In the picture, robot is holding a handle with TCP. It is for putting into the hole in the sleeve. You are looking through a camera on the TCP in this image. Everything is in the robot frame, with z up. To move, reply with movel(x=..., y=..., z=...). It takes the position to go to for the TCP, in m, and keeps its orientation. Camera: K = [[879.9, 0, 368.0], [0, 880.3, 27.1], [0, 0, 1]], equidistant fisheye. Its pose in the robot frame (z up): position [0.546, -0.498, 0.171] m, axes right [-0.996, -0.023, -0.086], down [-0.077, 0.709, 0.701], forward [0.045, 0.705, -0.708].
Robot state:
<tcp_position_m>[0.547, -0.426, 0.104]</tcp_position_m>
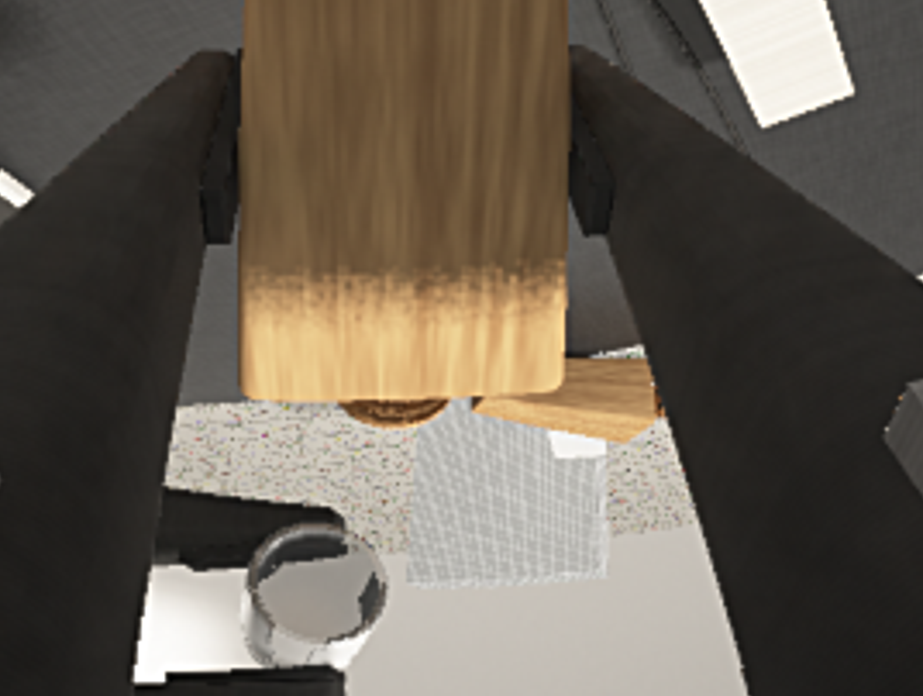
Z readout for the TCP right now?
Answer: 0.104 m
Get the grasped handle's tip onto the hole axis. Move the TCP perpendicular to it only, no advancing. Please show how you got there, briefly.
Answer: Now at [0.547, -0.426, 0.104]
Move by [0.004, -0.004, 0.018]
x: 0.547 + 0.004 = 0.551
y: -0.426 - 0.004 = -0.430
z: 0.104 + 0.018 = 0.122
Final answer: movel(x=0.551, y=-0.430, z=0.122)
